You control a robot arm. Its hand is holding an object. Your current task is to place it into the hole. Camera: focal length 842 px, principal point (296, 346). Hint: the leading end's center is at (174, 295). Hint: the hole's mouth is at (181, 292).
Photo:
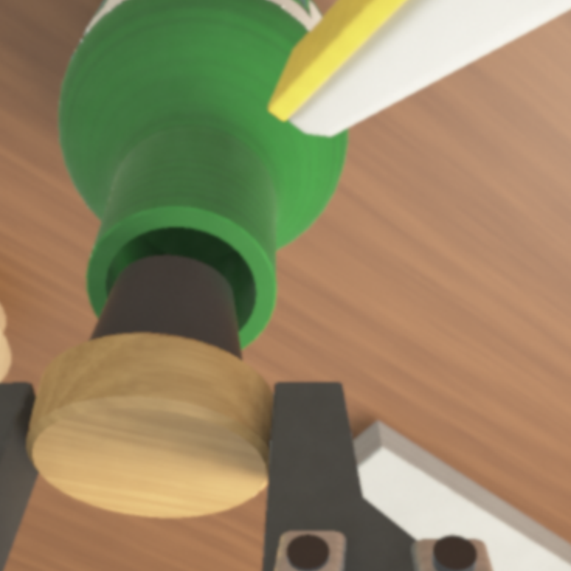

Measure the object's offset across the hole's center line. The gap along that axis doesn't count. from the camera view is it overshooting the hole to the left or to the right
to the left
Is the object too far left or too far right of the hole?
left
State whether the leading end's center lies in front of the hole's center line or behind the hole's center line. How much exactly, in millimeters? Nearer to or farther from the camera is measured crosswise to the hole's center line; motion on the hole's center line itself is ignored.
2 mm in front
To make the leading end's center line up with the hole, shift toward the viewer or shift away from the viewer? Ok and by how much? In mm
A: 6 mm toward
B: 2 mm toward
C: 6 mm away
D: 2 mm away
D
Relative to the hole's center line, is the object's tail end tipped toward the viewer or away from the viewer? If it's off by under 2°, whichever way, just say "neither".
Away
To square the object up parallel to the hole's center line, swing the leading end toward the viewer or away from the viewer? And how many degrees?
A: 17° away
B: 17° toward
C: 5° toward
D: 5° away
A
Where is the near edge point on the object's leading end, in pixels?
(180, 256)
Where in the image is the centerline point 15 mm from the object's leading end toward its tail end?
(163, 375)
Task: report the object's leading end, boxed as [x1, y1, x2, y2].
[115, 255, 233, 330]
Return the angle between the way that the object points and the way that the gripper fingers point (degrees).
16
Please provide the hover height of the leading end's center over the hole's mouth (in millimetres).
4
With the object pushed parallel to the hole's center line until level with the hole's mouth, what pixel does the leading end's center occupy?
(176, 281)
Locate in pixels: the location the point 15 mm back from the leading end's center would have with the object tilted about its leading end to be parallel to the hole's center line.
(164, 355)
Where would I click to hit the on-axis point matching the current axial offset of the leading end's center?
(179, 305)
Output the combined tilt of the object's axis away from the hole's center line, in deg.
17
